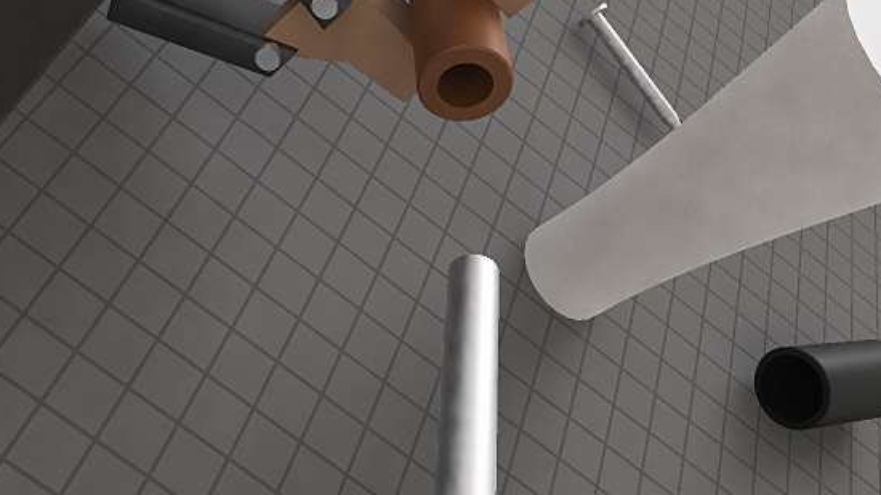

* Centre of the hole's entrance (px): (465, 85)
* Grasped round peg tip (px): (473, 266)
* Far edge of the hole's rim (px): (467, 107)
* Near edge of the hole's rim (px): (462, 63)
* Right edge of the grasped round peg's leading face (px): (491, 265)
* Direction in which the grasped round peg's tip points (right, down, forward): [0.16, -0.66, 0.74]
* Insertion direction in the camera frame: [0.03, -0.66, 0.75]
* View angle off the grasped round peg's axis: 47 degrees
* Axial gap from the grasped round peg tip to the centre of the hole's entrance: 30.1 mm
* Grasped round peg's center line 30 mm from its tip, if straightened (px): (498, 454)
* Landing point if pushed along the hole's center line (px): (455, 130)
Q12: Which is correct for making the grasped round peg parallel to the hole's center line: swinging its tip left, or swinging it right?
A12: Left
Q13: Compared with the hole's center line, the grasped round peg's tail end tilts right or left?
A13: Left
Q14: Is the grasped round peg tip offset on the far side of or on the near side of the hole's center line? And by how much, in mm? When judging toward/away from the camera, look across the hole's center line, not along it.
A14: Far side, 8.9 mm
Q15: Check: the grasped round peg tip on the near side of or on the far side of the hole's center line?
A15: Far side
